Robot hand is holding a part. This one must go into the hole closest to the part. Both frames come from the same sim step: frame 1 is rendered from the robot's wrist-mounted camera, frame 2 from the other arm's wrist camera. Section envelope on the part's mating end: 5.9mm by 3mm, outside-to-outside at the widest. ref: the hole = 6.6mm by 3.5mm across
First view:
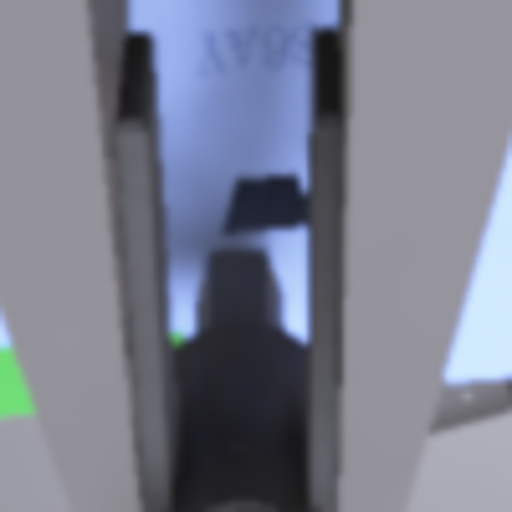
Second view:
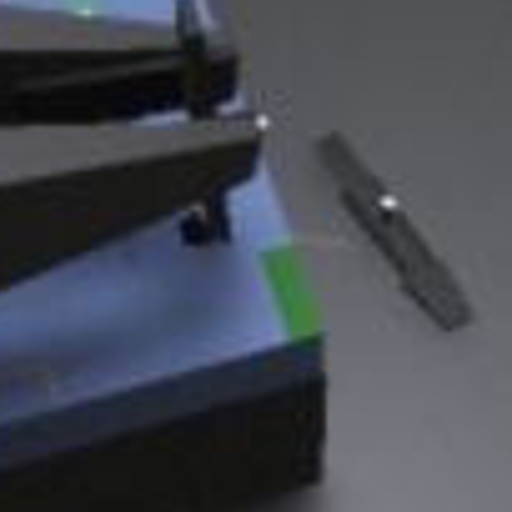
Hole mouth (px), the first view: (268, 203)
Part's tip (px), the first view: (239, 271)
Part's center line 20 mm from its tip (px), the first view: (240, 414)
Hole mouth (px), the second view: (192, 230)
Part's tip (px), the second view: (217, 228)
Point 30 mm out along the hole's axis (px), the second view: (174, 104)
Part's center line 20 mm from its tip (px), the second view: (206, 148)
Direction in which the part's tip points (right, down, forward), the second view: [0.04, 0.43, 0.90]
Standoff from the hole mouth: 2.2 mm
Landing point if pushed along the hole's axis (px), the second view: (218, 236)
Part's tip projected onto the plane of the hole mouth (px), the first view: (239, 256)
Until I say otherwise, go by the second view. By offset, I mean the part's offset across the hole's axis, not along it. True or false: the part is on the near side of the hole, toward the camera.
True
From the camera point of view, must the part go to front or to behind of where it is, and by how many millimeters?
To behind, 1.6 mm
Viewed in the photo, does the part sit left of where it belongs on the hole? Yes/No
No
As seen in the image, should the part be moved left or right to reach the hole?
Left
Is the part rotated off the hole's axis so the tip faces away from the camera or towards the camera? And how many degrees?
0°
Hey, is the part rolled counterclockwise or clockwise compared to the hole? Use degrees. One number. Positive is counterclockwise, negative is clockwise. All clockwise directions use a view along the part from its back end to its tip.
-3
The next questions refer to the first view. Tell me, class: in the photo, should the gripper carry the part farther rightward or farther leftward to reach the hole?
It should carry it farther rightward.
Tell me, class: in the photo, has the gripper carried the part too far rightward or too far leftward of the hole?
It has carried it too far leftward.
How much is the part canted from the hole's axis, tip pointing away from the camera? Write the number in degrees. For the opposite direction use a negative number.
1
